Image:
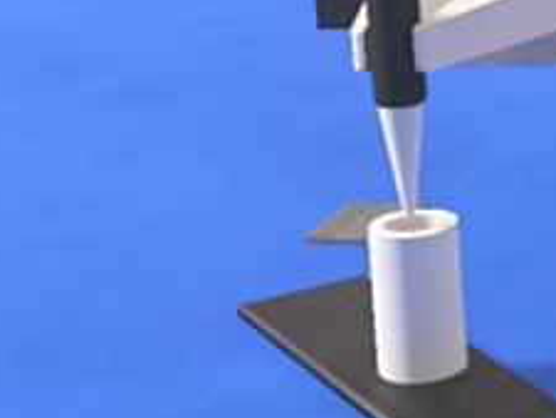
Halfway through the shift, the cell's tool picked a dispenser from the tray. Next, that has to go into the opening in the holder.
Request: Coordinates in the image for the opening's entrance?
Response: (412, 223)
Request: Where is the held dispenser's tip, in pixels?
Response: (410, 218)
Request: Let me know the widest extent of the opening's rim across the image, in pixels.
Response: 60 px
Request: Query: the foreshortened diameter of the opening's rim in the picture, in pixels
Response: 18 px
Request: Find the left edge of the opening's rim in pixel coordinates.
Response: (382, 226)
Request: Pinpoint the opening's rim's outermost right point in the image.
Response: (442, 220)
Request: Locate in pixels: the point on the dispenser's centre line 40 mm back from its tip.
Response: (396, 42)
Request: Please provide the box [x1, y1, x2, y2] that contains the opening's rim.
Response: [382, 213, 442, 232]
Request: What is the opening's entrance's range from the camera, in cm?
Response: 47.3 cm
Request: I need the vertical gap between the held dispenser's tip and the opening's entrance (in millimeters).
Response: 2 mm
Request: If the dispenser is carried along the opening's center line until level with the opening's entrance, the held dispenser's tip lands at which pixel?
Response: (410, 225)
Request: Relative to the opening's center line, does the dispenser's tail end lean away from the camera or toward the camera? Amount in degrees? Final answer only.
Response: away, 1 degree
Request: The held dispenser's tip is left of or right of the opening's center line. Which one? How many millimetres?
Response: left, 1 mm
